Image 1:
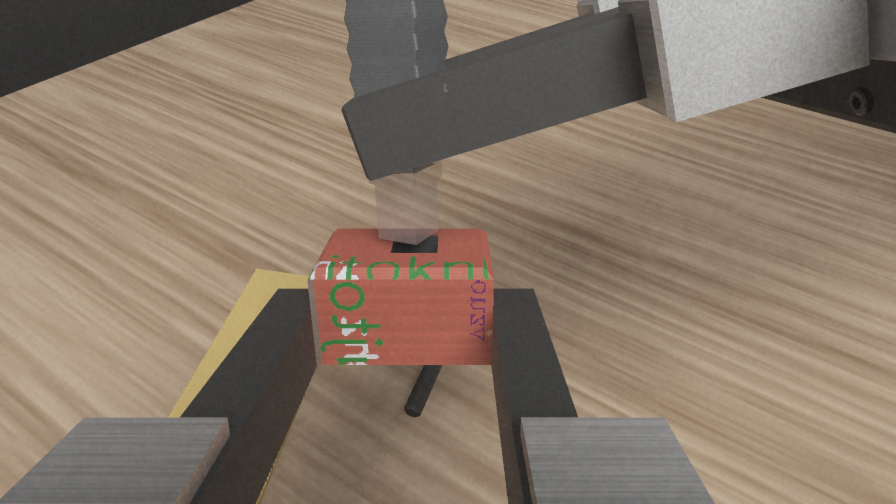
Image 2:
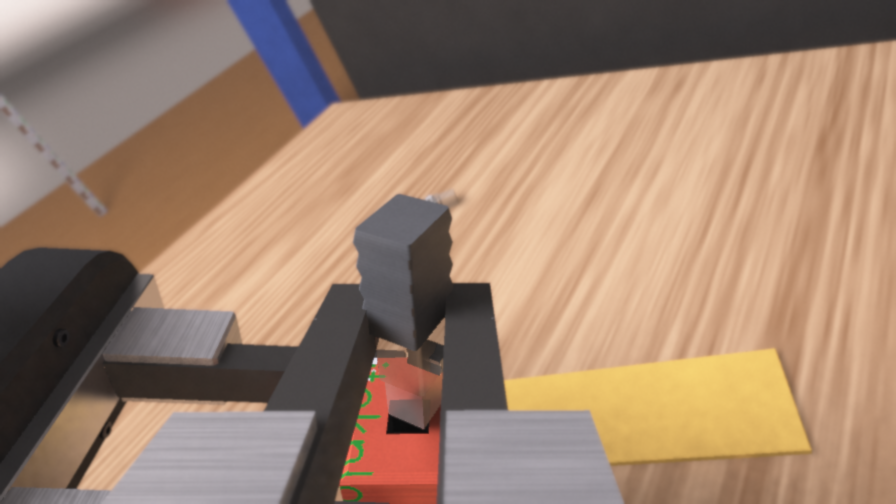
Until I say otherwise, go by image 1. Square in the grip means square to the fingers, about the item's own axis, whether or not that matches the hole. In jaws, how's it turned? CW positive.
+27°
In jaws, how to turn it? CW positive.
-27°
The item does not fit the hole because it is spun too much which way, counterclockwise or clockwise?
clockwise
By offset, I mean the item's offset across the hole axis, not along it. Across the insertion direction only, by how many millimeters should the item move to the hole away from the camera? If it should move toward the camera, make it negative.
-2.1 mm
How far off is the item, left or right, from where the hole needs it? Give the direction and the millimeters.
1.4 mm left
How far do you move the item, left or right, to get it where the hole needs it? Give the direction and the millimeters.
1.4 mm right
